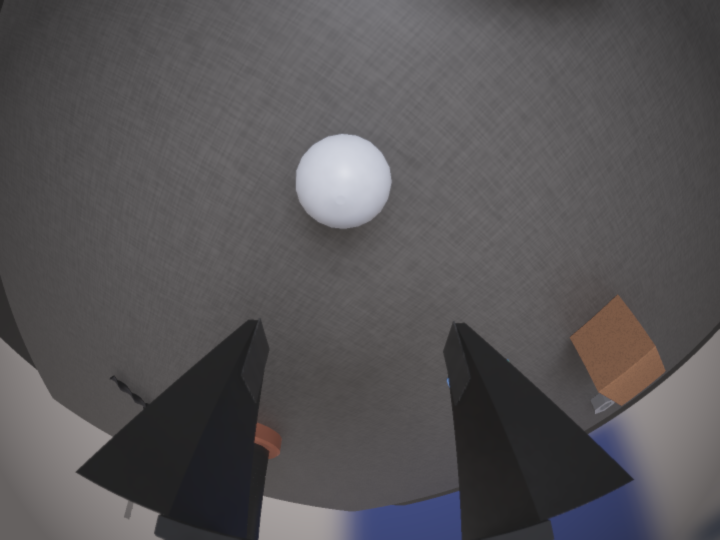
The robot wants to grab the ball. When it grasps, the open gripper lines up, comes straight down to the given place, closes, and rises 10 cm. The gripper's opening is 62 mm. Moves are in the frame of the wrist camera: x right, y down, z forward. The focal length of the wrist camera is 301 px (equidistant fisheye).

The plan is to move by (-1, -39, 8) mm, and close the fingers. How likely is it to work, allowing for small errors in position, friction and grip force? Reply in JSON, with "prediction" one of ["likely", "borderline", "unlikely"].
{"prediction": "unlikely"}

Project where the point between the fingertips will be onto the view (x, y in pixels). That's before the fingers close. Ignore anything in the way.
(352, 223)

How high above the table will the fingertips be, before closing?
36 mm

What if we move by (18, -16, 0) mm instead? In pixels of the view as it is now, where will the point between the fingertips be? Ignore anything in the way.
(412, 289)

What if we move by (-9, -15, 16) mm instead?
(332, 290)

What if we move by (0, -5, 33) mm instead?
(357, 309)

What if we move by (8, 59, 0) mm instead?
(377, 479)

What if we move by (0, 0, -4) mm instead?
(356, 340)

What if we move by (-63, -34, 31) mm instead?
(221, 245)
